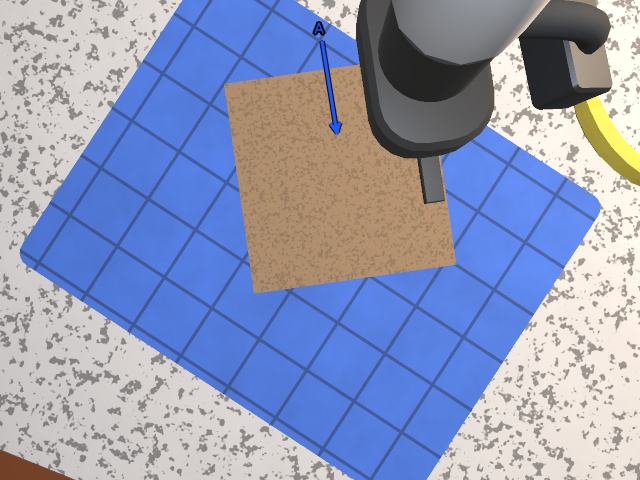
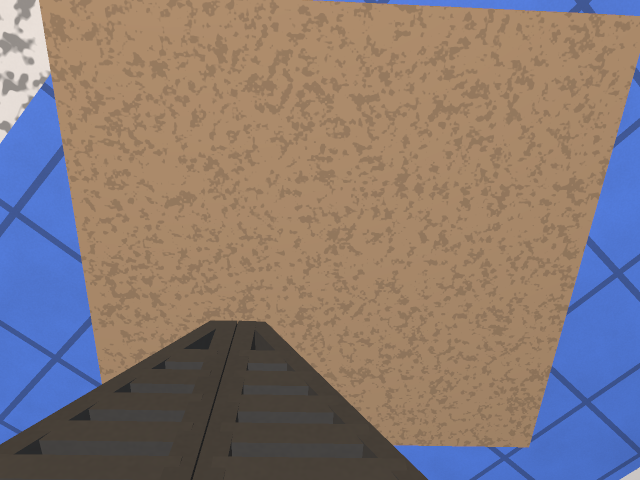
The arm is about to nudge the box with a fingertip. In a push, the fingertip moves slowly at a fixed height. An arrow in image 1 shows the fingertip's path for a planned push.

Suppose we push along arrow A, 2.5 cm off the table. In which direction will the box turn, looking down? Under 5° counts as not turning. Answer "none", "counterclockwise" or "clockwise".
none
